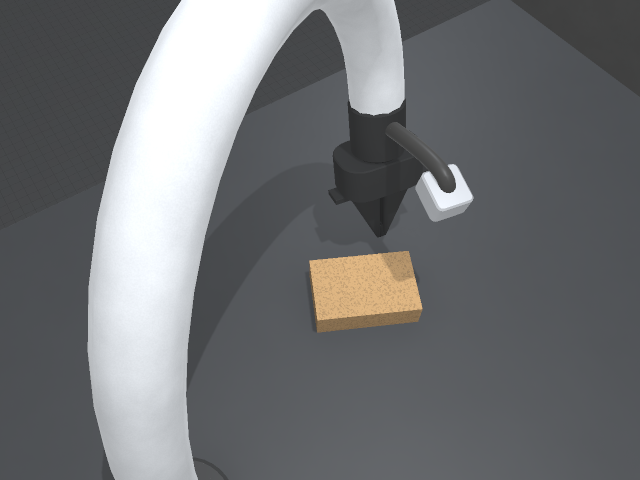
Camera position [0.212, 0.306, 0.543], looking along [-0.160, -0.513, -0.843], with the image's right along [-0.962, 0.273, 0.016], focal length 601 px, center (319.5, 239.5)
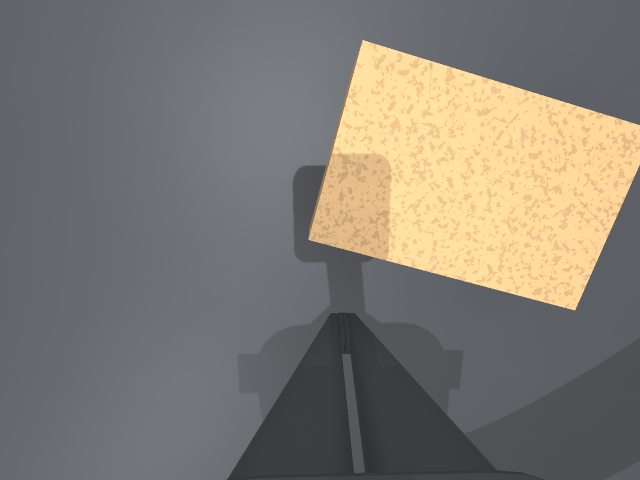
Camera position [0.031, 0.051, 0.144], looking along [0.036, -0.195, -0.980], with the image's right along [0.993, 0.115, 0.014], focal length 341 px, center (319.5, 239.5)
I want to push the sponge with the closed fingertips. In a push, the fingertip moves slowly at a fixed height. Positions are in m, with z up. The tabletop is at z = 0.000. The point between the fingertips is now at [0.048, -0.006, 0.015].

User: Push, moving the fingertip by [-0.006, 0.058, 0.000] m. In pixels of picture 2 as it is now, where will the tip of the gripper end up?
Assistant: [345, 172]

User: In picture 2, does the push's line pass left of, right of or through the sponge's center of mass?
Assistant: Left of it

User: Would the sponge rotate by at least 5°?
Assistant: Yes

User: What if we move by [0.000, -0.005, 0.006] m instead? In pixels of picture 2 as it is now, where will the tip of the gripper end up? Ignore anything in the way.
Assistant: [341, 337]
